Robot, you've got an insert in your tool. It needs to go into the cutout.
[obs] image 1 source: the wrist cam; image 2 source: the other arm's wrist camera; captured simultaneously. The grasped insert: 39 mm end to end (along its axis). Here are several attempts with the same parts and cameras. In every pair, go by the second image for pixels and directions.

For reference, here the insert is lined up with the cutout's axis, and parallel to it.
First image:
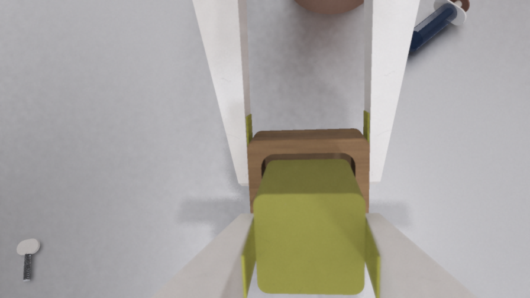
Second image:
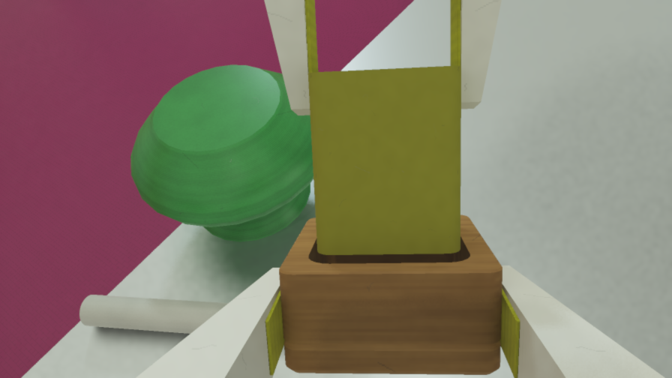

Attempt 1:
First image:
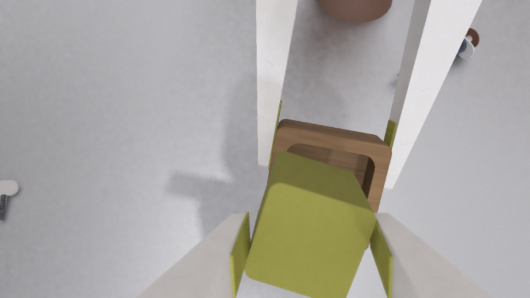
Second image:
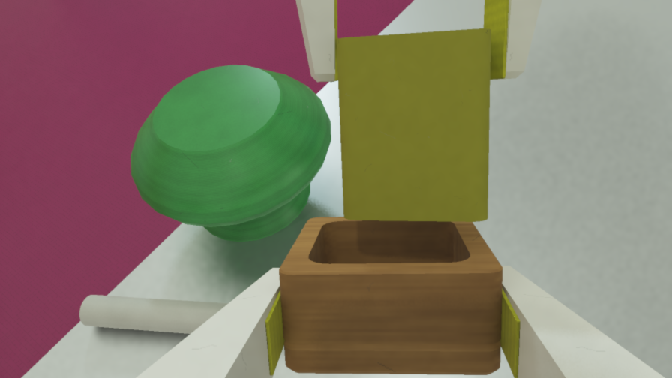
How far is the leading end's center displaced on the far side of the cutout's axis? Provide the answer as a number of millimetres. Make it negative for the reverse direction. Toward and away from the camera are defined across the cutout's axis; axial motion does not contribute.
2.0
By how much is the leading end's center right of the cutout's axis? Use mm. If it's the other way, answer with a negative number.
7.5
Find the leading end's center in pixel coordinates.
(417, 204)

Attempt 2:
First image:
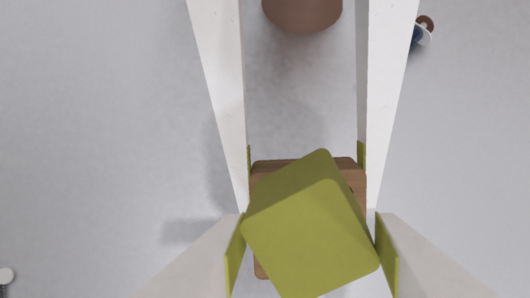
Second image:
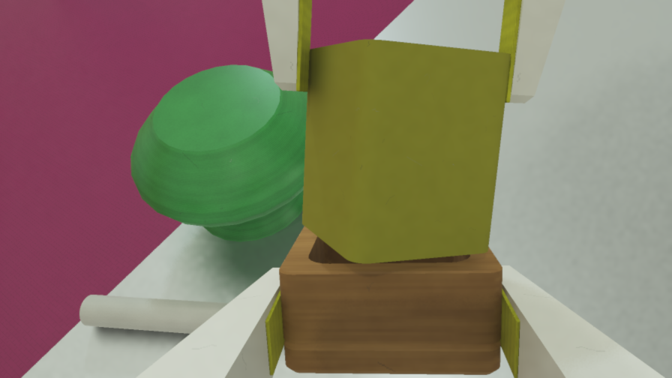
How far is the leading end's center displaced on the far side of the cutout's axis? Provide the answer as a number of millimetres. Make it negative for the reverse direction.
-13.5
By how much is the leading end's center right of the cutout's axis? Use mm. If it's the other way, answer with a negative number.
0.4
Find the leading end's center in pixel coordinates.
(389, 235)

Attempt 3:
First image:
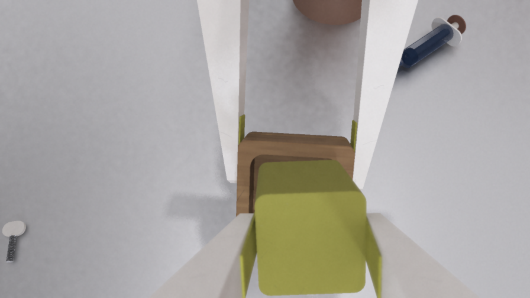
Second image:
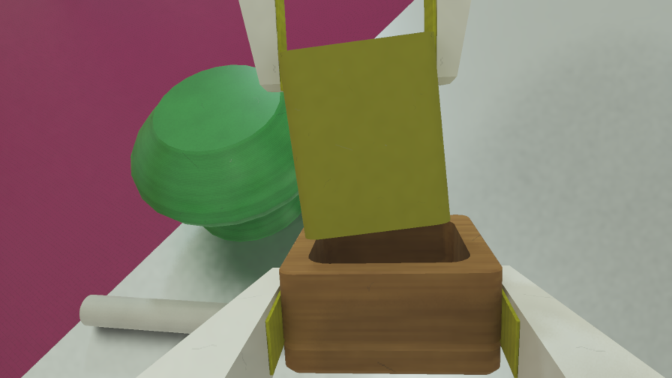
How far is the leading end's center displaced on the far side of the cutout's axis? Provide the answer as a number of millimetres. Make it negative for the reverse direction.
-2.0
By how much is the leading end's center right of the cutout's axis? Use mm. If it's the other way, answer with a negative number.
-3.2
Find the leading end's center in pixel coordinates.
(373, 213)

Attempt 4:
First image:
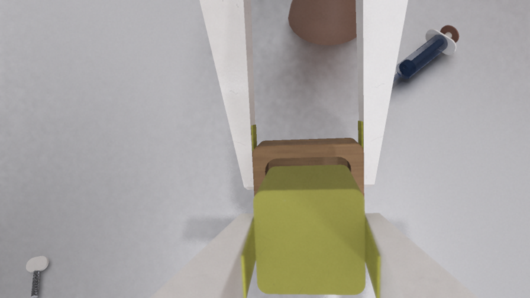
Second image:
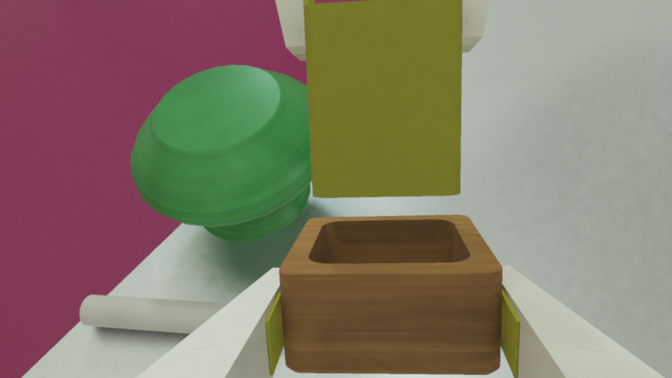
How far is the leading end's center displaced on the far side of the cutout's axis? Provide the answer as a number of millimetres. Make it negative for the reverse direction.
-1.3
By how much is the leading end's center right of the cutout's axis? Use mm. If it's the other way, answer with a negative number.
-0.2
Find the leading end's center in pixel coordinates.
(385, 183)

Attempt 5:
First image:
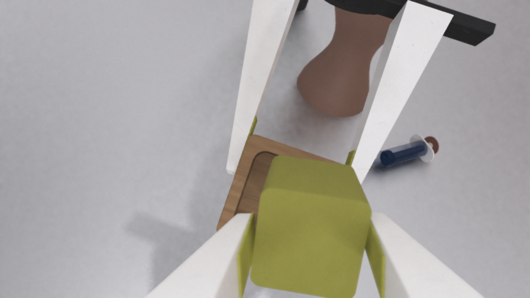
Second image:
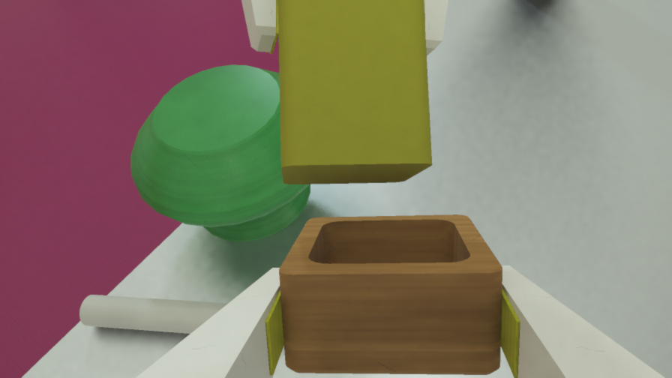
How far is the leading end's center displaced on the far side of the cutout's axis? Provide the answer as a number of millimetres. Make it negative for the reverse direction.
-4.3
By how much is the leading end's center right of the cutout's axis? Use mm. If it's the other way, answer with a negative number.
-8.5
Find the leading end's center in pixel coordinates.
(350, 175)
